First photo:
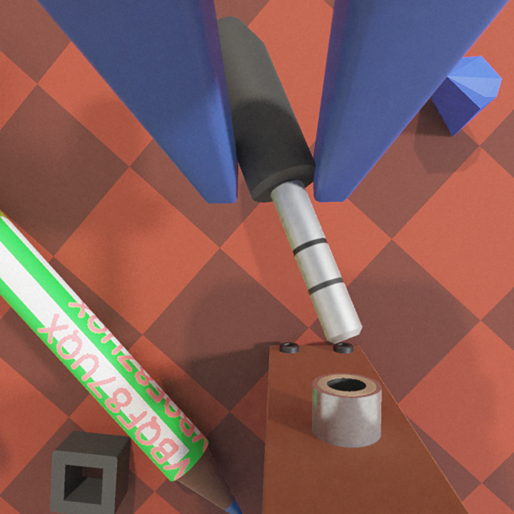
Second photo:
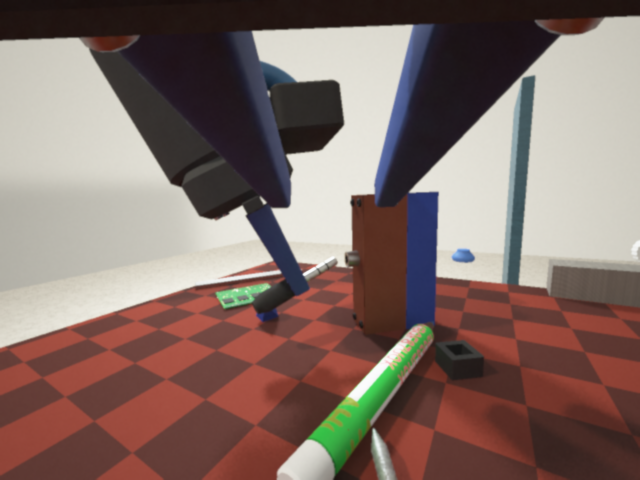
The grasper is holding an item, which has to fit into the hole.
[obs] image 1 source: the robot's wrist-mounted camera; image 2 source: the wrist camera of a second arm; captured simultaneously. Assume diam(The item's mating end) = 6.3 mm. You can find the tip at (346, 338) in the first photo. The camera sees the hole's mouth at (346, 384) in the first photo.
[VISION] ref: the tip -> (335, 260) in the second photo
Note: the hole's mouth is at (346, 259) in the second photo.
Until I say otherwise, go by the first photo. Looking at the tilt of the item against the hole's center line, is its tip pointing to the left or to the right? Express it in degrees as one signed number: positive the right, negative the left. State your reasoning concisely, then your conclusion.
Tip at (346, 338)
50 mm back along its center line: (249, 96)
If it were straight, that would be at (349, 30)
The difference has a component of 107.6 px to the left
At about 5.63 px/mm, that's 107.6 / 5.63 = 19.1 mm
Its rear end leans asin(19.1 / 50) = 22° that way, so its tip points to the right
So: 22
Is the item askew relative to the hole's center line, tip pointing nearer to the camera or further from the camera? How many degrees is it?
nearer, 16°
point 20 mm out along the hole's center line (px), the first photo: (347, 268)
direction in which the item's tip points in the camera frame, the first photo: [0.33, 0.91, -0.24]
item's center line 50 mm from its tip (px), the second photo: (276, 295)
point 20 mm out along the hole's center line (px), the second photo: (319, 261)
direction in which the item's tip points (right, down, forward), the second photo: [0.79, -0.43, 0.45]
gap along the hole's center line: 8.0 mm
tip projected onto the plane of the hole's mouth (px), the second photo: (346, 259)
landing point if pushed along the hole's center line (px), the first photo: (346, 384)
